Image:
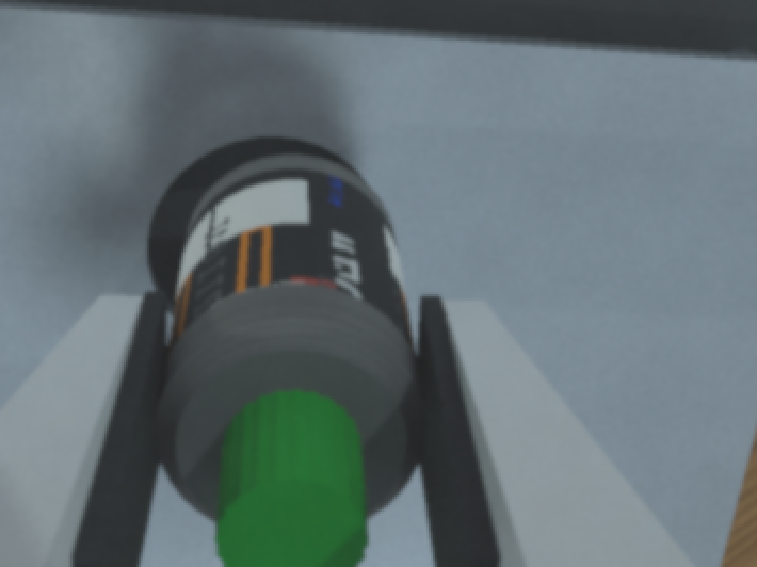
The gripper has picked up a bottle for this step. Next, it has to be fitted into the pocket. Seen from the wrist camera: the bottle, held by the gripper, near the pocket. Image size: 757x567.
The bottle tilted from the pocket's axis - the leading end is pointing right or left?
right
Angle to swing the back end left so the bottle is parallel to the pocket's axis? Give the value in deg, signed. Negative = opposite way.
-7
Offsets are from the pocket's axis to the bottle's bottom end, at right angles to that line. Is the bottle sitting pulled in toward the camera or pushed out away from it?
Pulled in toward the camera, 4.8 mm.
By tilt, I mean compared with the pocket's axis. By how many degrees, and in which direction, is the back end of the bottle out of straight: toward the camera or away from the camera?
2°, away from the camera
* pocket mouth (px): [268, 248]
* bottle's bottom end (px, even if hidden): [291, 242]
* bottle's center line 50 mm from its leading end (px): [292, 530]
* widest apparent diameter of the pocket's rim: 239 px
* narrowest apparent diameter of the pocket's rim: 214 px
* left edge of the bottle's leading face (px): [207, 258]
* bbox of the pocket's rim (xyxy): [147, 136, 385, 353]
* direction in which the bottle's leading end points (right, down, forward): [-0.07, -0.40, 0.91]
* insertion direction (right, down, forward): [-0.17, -0.36, 0.92]
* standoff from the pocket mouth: 1.00 cm
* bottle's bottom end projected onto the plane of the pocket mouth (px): [282, 209]
